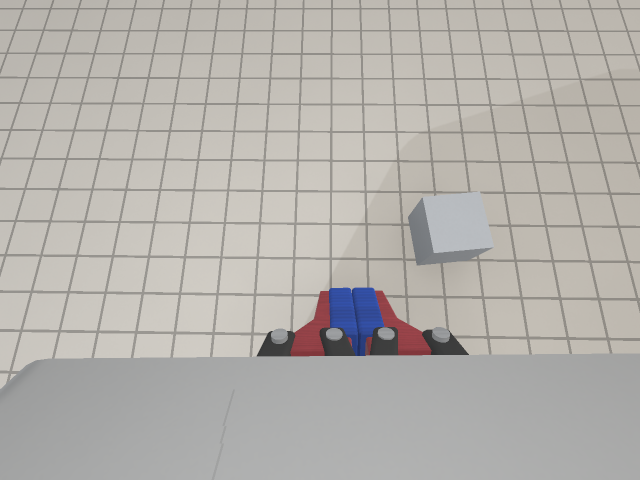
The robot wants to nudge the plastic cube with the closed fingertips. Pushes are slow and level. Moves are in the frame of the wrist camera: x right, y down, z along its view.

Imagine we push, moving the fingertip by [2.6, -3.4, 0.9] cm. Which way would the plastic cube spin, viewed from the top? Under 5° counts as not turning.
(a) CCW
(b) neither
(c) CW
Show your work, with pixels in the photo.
The push goes from [351, 305] to [415, 214].
In the photo, it goes mostly up.
The center of mass is at [446, 230].
The push's line passes left of the center of mass.
Pushing up, left of the center of mass, turns it clockwise.
Answer: c

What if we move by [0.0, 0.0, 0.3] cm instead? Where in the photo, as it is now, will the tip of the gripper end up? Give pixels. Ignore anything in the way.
[350, 304]

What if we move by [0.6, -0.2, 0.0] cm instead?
[366, 300]
